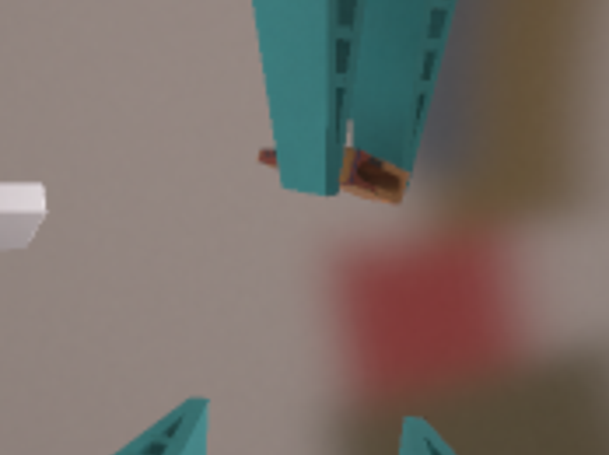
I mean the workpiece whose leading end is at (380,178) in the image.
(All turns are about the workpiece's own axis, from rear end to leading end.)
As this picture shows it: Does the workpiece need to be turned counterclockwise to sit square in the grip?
Yes

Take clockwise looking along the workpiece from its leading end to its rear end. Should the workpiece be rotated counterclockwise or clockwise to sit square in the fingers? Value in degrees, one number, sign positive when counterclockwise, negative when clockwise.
+18

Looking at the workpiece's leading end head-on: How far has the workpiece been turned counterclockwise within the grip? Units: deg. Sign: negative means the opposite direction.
-18

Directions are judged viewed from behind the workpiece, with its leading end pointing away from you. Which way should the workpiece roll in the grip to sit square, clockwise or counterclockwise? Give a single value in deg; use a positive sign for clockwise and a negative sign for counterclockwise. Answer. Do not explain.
+18
